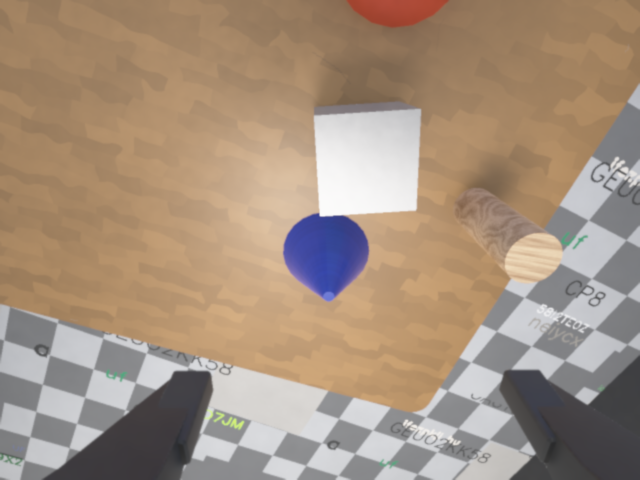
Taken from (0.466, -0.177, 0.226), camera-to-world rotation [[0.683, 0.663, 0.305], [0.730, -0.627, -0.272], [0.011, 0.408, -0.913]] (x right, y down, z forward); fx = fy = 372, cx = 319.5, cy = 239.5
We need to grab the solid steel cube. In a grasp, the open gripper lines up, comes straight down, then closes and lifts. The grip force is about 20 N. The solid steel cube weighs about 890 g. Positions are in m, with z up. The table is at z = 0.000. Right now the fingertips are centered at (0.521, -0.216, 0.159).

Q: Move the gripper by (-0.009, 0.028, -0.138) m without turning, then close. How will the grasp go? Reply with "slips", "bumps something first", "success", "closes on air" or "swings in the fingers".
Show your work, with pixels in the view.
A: Open fingertips: (297, 153) and (421, 154)
Their height above the table: 0.022 m
Way in: clear.
The fingers overlap it by 0.027 m from their tips.
Width at the pads: 0.048 m
Once gripped, the pads press on it head-on.
Weight: about 890 g
Center of mass: (361, 155), 0.001 m horizontally from the middle of where it's gripped
The pads can hold that.
Answer: success
